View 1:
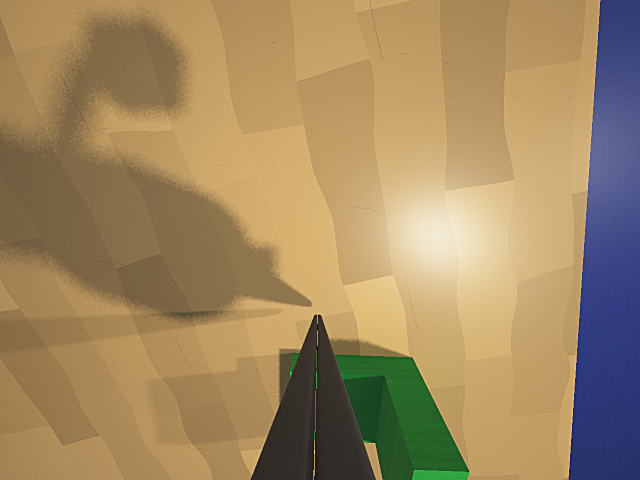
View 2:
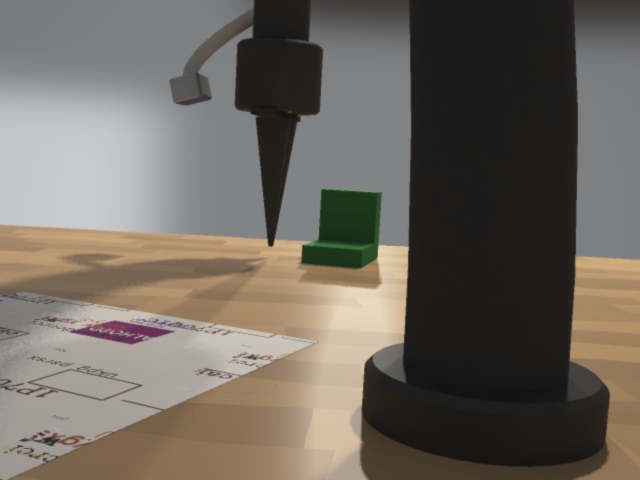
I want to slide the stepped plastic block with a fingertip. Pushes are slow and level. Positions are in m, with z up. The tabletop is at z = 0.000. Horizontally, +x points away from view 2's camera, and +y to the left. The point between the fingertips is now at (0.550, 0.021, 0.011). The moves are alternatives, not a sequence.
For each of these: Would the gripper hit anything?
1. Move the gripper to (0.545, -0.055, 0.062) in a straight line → No
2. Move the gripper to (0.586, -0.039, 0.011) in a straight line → Yes
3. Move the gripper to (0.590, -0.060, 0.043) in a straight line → Yes
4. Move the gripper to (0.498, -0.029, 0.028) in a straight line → No
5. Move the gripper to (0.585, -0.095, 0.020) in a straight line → Yes
